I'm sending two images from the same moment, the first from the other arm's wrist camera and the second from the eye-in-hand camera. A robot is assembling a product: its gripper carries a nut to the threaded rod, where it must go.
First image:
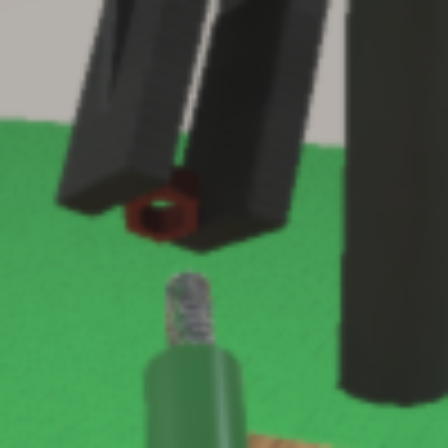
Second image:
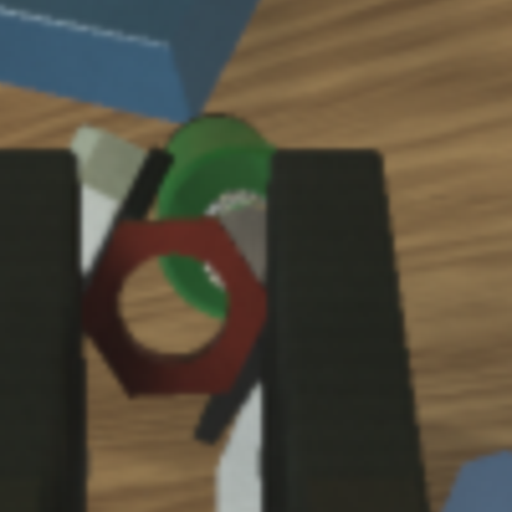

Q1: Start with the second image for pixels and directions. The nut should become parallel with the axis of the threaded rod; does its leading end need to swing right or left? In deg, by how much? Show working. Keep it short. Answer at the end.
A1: Leading end at [173, 300]
10 mm back along its center line: [173, 319]
If it were straight, that would be at [173, 319]
The difference has a component of 0.0 px left
At about 18.68 px/mm, that's 0.0 / 18.68 = 0.0 mm
Its tail end leans asin(0.0 / 10) = 0° that way
Final answer: 0°
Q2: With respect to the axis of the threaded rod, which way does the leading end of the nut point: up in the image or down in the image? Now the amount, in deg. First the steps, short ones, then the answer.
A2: Leading end at [173, 300]
10 mm back along its center line: [173, 319]
If it were straight, that would be at [173, 319]
The difference has a component of 0.0 px up in the image
At about 18.58 px/mm, that's 0.0 / 18.58 = 0.0 mm
Its tail end leans asin(0.0 / 10) = 0° that way
Final answer: 0°
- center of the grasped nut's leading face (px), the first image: [162, 217]
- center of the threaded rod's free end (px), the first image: [187, 285]
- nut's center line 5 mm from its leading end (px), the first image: [160, 189]
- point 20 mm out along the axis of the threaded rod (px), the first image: [180, 174]
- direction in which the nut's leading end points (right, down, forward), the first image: [0.00, 0.75, -0.66]
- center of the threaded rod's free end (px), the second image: [250, 249]
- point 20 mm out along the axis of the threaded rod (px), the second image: [262, 279]
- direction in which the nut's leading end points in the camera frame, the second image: [0.00, -0.12, 0.99]
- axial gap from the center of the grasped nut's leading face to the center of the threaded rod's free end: 8.1 mm
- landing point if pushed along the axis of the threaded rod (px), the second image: [173, 288]
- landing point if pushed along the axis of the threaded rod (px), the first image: [164, 264]
